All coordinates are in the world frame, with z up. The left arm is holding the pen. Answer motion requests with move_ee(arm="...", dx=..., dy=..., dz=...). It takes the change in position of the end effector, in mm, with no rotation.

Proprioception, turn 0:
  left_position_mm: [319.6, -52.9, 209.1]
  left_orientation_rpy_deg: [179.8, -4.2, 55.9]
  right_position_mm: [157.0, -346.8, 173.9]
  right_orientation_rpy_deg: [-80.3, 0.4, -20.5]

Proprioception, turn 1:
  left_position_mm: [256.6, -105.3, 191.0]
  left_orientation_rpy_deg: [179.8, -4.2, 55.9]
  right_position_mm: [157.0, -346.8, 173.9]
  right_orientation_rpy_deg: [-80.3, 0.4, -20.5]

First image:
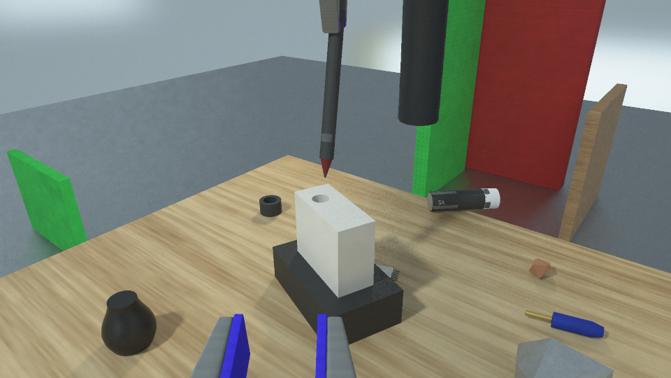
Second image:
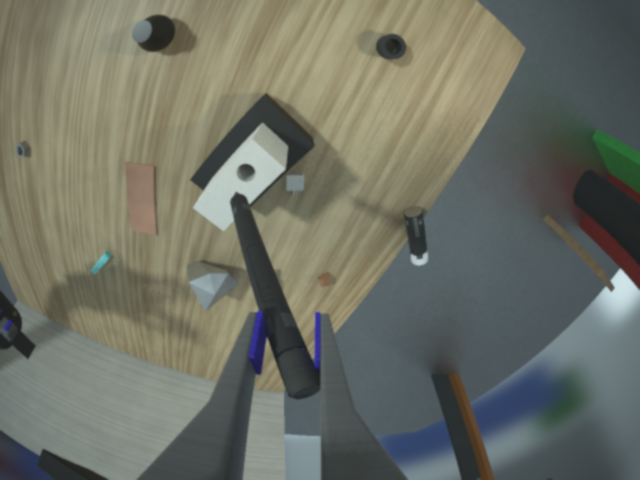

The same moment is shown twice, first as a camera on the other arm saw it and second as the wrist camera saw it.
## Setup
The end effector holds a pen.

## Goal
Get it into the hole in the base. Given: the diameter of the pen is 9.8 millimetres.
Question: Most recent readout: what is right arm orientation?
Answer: [-80.3, 0.4, -20.5]
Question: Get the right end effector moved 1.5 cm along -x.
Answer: move_ee(arm="right", dx=-15.0, dy=0.0, dz=0.0)
